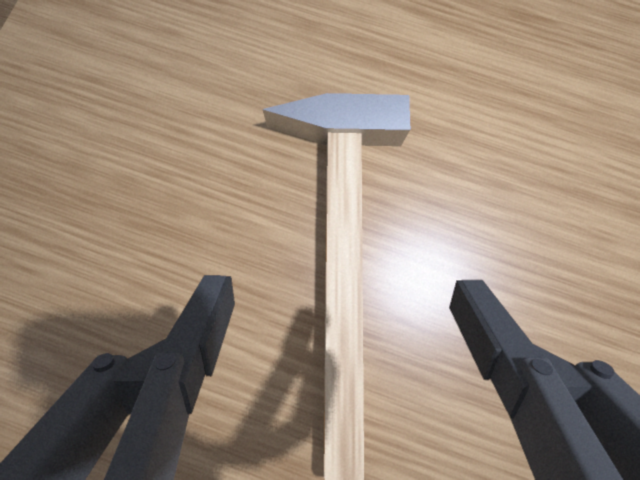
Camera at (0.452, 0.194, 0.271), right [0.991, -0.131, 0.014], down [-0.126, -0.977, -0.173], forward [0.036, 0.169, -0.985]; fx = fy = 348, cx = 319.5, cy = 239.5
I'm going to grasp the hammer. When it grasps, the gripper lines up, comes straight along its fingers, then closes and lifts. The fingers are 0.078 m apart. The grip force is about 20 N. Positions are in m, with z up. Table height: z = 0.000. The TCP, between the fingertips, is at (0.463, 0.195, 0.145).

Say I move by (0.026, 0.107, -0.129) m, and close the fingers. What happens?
It's held firmly, and lifts cleanly.

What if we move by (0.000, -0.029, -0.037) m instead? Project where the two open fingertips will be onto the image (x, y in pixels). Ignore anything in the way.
(258, 357) and (432, 360)

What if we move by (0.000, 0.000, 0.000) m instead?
(233, 290) and (451, 293)
